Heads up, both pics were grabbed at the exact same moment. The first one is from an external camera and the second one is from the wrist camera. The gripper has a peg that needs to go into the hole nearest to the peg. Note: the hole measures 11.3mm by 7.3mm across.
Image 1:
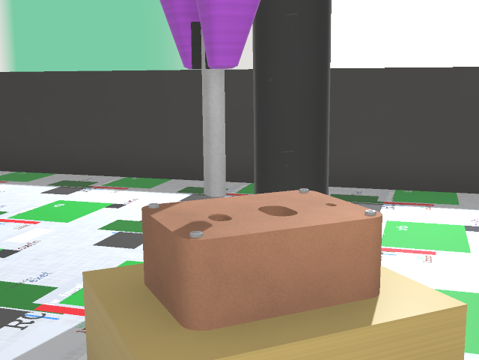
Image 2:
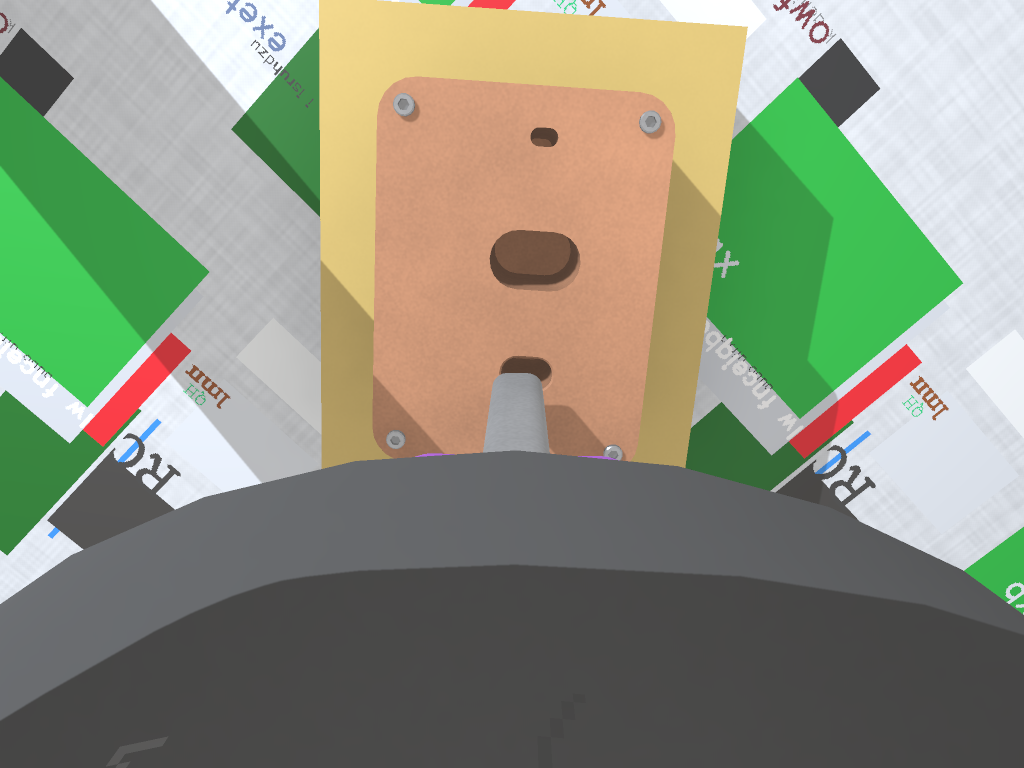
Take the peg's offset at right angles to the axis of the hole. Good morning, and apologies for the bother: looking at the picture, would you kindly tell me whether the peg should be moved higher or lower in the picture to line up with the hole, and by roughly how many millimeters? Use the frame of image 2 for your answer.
Higher, by 0.8 mm
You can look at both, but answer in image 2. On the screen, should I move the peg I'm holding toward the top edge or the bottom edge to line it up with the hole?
top
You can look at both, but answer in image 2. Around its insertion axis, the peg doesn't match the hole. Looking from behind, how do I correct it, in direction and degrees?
Clockwise by 3°
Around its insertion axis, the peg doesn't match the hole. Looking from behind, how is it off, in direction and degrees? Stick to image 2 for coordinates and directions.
Counter-clockwise by 3°
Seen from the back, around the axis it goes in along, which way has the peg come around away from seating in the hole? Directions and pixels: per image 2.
Counterclockwise
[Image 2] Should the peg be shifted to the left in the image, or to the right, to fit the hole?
It should be shifted to the right.
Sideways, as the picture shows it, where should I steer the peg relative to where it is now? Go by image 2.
Further right
